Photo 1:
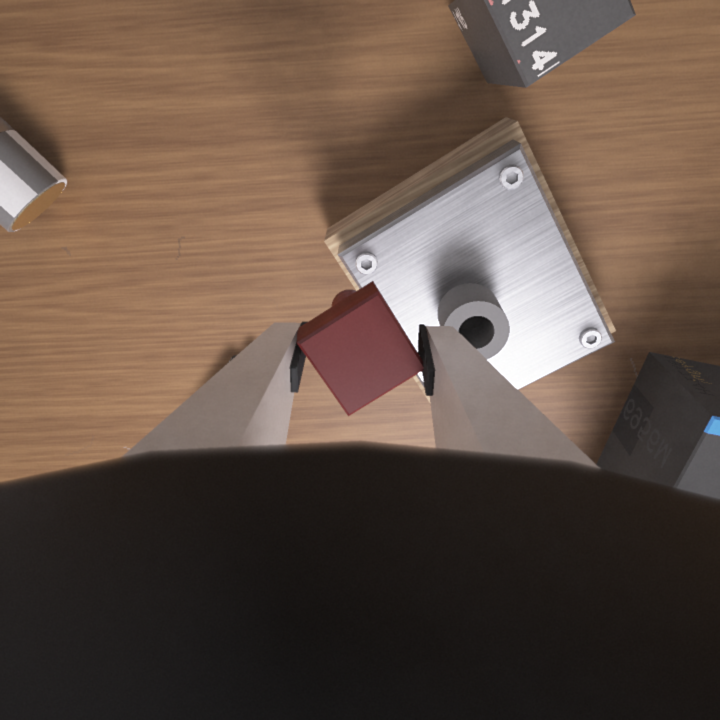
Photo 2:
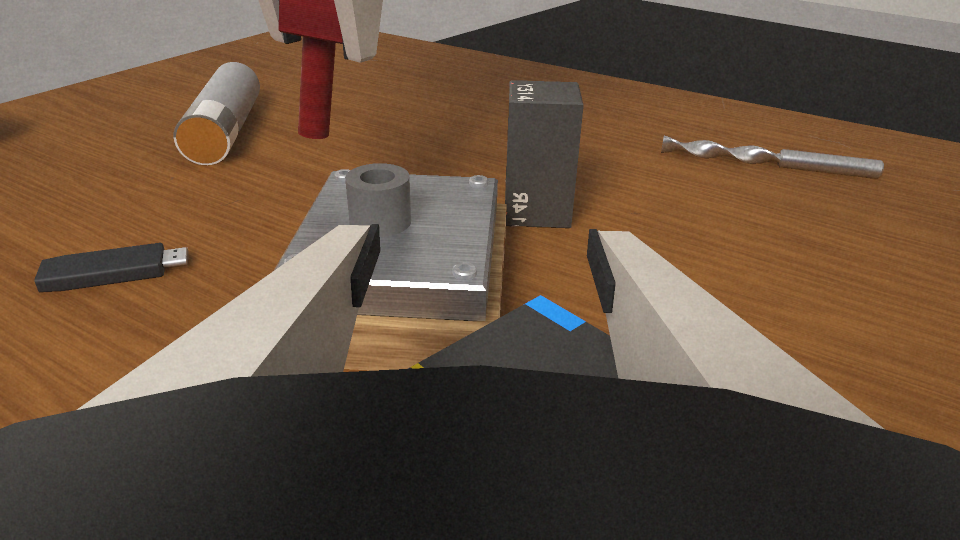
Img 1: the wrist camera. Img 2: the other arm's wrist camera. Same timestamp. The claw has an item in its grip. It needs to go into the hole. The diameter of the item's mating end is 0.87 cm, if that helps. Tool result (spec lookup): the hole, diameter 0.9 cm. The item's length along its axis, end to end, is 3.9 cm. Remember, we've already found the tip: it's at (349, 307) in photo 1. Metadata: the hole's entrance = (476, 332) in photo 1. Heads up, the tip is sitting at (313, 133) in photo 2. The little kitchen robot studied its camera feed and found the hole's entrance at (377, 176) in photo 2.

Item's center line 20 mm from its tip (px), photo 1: (355, 328)
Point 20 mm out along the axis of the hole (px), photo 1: (491, 369)
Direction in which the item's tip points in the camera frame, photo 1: [-0.08, -0.31, 0.95]
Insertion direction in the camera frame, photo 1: [0.01, -0.44, 0.90]
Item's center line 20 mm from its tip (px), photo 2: (317, 63)
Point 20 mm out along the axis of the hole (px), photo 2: (372, 101)
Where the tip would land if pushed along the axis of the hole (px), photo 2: (314, 139)
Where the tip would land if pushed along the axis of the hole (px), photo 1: (349, 304)

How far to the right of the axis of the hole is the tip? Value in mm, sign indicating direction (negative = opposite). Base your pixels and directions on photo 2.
-16.0

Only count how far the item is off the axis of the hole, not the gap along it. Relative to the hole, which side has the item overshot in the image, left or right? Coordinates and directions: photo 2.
Left

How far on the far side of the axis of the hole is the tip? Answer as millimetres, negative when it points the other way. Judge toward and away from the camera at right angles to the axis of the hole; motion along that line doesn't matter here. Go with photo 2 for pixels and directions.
27.9

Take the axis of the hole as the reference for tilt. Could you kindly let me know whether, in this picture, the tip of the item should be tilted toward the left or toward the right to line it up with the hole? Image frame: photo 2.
The tip should be tilted toward the right.

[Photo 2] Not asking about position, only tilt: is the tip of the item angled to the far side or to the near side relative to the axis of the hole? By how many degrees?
Near side, 2 deg
